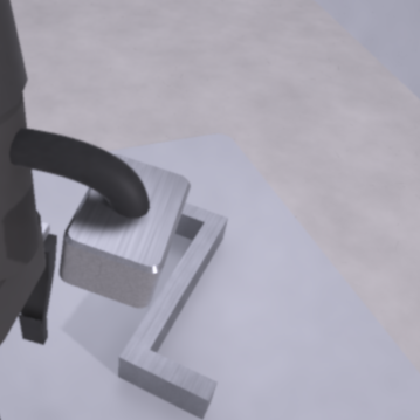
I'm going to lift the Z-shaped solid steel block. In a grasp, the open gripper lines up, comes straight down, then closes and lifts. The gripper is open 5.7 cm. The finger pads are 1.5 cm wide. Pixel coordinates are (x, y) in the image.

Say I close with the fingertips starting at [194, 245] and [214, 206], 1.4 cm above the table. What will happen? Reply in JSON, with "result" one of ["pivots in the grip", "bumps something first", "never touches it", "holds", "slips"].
{"result": "bumps something first"}
